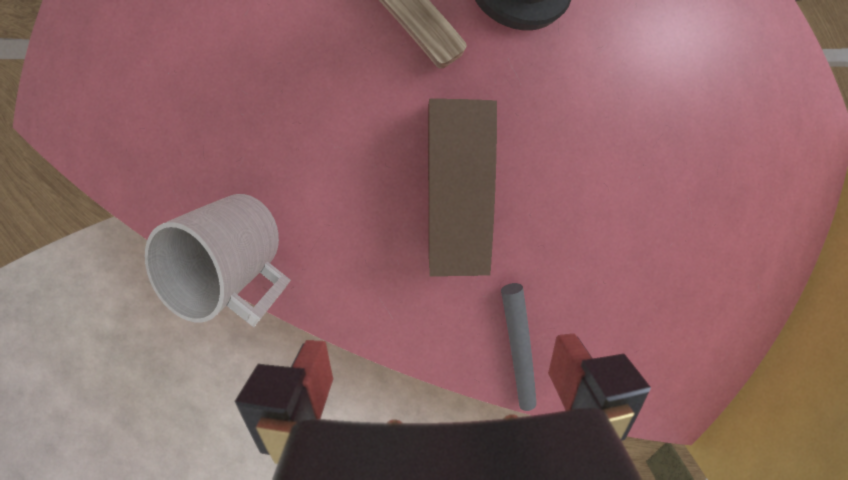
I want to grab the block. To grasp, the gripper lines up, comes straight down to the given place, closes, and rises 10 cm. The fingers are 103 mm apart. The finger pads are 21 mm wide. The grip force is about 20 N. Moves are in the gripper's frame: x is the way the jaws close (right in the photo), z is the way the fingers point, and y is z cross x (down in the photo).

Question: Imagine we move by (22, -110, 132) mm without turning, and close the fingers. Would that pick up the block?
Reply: Yes.
